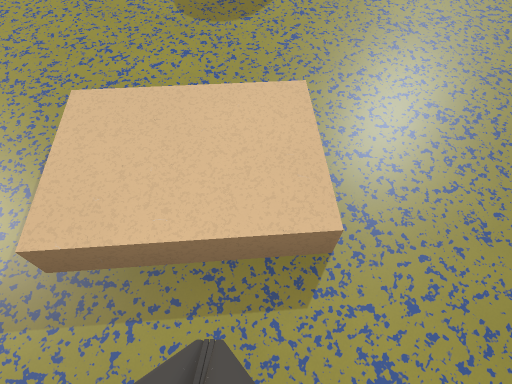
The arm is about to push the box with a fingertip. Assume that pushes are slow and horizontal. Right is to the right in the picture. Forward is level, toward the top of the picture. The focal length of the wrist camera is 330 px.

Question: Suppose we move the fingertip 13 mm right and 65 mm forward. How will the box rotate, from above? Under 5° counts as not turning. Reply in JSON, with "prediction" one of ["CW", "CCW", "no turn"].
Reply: {"prediction": "CCW"}
